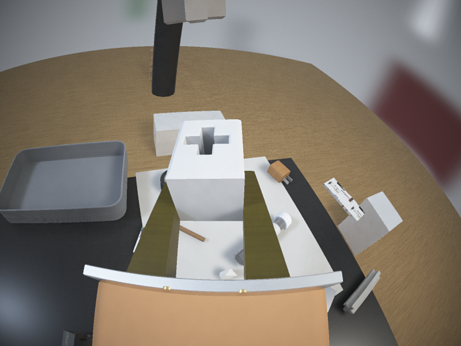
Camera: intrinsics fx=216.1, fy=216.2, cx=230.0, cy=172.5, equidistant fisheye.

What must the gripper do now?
Twist the held cross-shaped peg 14° clockwise, as seen from its rear end. Then guide it straight in.
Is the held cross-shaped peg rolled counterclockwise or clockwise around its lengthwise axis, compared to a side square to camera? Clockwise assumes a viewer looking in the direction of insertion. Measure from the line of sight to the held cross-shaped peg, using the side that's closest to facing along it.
Counterclockwise
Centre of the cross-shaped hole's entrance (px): (206, 138)
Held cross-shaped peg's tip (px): (194, 20)
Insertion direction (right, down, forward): [0.02, 0.69, 0.72]
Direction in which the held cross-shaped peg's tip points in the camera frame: [0.02, 0.69, 0.72]
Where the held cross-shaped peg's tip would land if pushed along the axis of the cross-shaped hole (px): (206, 138)
